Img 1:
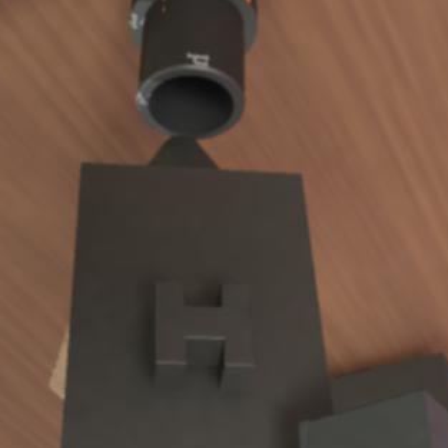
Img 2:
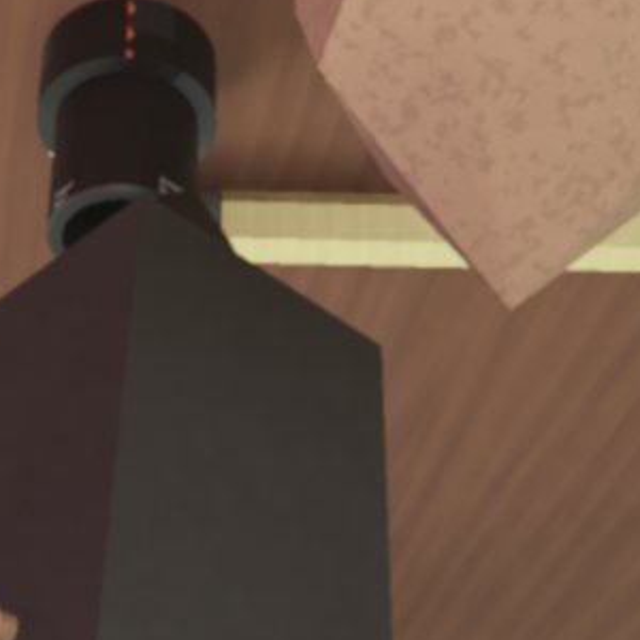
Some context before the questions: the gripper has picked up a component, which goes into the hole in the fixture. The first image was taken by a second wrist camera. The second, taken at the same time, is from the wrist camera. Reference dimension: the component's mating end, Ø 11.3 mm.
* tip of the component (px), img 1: [181, 148]
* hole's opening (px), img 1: [190, 105]
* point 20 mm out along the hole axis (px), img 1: [186, 223]
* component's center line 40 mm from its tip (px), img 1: [186, 404]
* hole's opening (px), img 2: [122, 239]
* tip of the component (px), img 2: [179, 209]
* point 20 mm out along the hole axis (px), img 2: [115, 411]
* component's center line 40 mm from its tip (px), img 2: [147, 599]
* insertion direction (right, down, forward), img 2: [0.01, -0.75, 0.66]
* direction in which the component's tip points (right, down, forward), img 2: [0.07, -0.75, 0.66]
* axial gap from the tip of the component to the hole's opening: 1 mm
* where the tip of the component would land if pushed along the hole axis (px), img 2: [179, 202]
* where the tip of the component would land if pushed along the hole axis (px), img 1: [181, 143]

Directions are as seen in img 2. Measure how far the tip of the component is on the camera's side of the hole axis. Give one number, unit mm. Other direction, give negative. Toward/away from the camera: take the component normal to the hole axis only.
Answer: 6

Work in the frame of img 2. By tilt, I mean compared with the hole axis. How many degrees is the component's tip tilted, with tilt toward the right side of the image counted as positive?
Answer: 3°

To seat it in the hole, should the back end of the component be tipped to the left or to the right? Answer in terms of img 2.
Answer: right

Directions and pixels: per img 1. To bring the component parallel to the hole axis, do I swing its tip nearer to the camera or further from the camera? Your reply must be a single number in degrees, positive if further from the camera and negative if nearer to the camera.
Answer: -2

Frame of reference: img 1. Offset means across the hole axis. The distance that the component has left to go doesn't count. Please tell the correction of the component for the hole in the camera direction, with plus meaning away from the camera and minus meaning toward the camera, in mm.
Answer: -8 mm

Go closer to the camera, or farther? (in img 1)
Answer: Closer.
